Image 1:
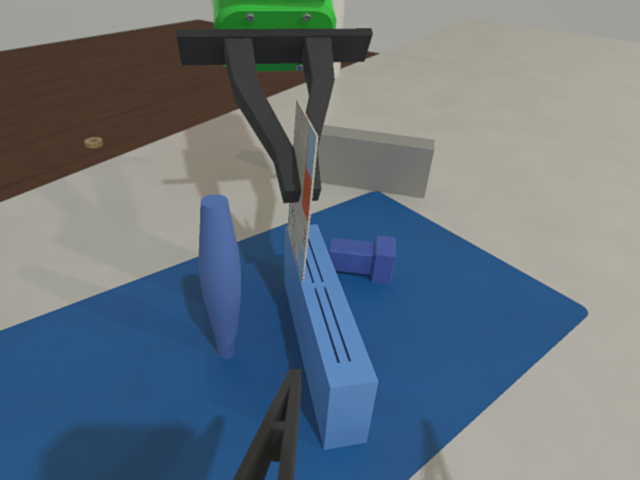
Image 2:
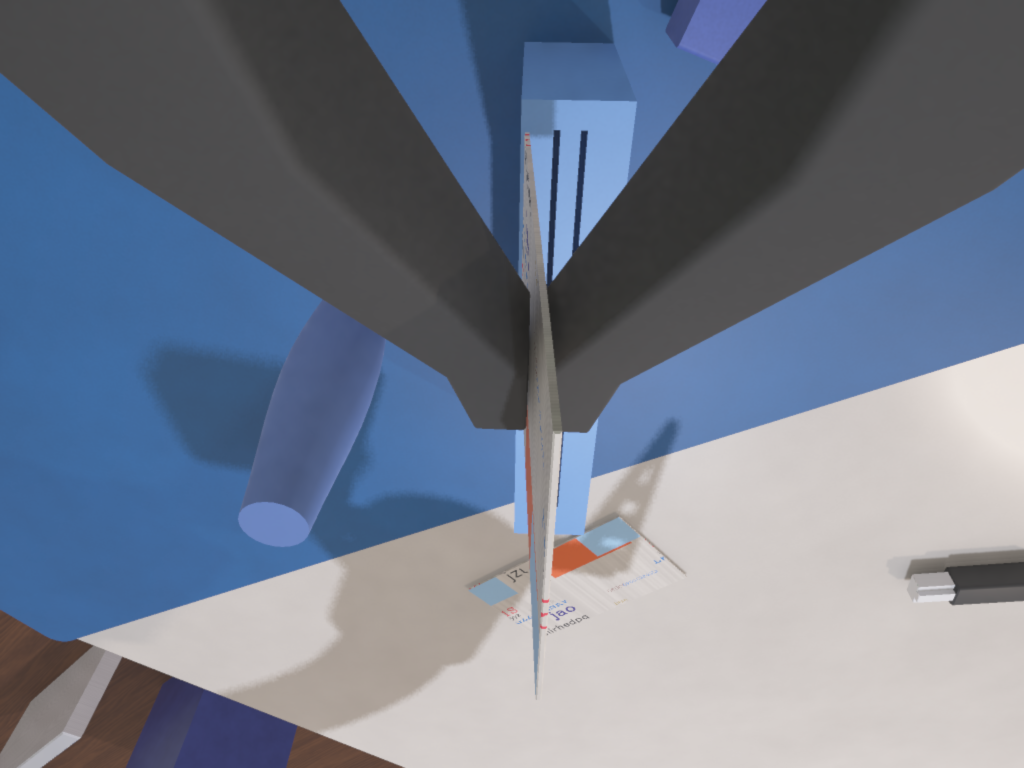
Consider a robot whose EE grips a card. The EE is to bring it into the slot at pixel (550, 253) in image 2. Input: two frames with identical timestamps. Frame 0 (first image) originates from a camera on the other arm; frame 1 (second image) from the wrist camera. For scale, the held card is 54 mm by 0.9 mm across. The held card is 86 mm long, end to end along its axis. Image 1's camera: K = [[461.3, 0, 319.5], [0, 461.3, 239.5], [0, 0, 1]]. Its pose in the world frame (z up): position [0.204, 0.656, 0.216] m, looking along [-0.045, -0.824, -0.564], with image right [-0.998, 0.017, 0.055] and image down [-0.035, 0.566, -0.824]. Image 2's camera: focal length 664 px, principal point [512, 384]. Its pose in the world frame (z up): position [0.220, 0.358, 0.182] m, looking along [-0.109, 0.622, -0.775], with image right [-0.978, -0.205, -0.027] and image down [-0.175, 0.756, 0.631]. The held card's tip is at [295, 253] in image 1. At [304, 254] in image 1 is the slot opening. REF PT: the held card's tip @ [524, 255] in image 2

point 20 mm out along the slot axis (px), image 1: [305, 227]
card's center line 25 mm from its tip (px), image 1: [297, 218]
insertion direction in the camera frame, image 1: [-0.05, 0.82, 0.56]
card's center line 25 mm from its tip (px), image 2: [528, 317]
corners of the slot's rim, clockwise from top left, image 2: [553, 134], [560, 134], [548, 348], [543, 348]
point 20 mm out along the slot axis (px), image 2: [552, 301]
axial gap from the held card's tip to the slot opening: 0.1 cm
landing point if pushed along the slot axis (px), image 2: [524, 252]
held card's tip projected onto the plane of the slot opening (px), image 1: [295, 255]
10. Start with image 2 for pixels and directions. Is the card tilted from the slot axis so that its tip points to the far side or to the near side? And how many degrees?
0 deg
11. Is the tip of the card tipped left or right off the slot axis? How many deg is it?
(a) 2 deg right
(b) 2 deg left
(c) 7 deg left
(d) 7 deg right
b
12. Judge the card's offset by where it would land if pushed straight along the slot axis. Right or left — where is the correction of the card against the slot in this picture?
Right
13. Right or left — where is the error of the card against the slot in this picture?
Left
